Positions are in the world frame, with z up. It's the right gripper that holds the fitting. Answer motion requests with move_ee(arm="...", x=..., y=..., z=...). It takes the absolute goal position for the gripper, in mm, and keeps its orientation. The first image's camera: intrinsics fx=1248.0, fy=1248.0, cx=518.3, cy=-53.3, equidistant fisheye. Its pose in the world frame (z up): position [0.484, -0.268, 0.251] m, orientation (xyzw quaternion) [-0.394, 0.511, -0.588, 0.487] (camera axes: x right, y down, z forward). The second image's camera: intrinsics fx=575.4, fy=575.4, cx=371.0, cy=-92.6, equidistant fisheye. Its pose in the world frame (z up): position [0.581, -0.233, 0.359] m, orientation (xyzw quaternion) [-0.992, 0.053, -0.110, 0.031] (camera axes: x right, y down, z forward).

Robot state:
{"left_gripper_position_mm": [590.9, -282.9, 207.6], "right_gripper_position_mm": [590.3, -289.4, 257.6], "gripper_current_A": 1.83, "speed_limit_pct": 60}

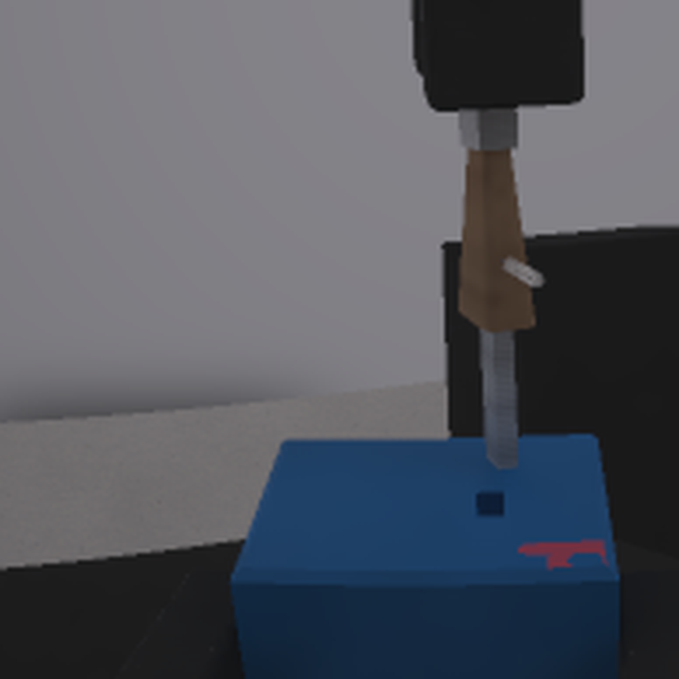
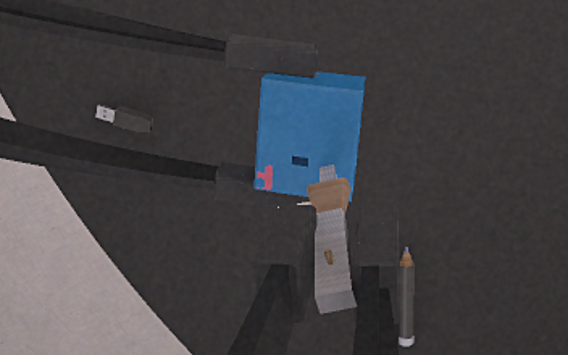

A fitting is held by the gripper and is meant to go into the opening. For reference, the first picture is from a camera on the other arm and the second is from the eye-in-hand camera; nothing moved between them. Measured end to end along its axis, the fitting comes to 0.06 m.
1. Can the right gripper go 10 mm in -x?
move_ee(arm="right", x=580.3, y=-289.4, z=257.6)

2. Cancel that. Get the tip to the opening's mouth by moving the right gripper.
move_ee(arm="right", x=583.9, y=-286.9, z=255.6)
